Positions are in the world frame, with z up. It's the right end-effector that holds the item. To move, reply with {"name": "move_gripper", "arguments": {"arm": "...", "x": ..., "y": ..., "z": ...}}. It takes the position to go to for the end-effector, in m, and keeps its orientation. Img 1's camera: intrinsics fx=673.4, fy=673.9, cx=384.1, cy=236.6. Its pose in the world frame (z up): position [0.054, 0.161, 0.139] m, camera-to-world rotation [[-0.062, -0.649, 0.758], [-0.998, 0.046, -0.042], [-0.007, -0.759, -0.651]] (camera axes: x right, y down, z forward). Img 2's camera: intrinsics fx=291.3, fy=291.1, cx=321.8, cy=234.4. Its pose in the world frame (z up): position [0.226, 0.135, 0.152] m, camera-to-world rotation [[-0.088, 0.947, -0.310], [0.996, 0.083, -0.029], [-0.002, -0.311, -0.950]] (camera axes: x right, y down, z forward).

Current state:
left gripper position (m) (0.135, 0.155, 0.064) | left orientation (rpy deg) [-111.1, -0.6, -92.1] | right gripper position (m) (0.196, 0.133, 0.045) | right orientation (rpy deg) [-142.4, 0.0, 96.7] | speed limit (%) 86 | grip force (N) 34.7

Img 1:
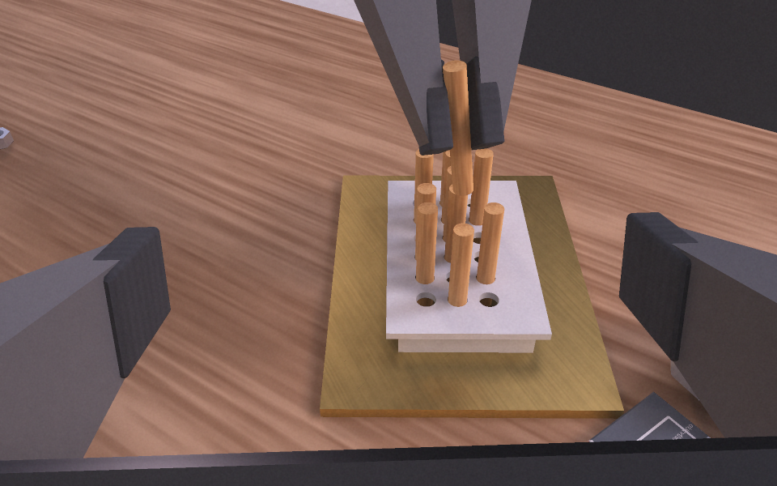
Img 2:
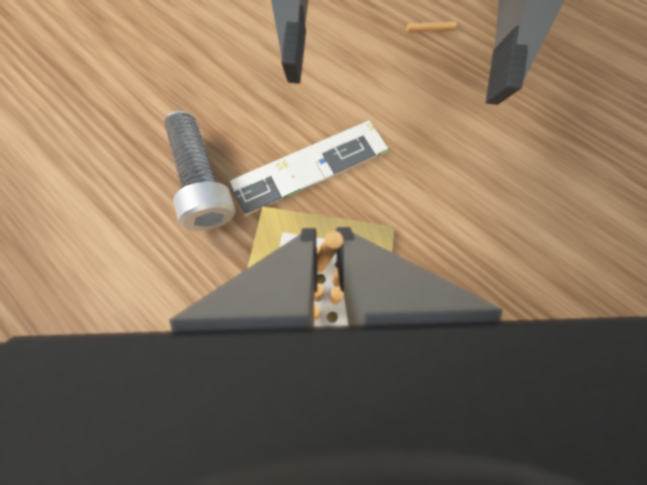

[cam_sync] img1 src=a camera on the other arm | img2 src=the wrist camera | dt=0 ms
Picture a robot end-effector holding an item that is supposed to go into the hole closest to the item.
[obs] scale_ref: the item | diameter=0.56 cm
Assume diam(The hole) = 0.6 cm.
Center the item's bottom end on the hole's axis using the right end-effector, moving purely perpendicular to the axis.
{"name": "move_gripper", "arguments": {"arm": "right", "x": 0.196, "y": 0.133, "z": 0.045}}
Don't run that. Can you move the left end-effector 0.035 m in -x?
{"name": "move_gripper", "arguments": {"arm": "left", "x": 0.100, "y": 0.155, "z": 0.064}}
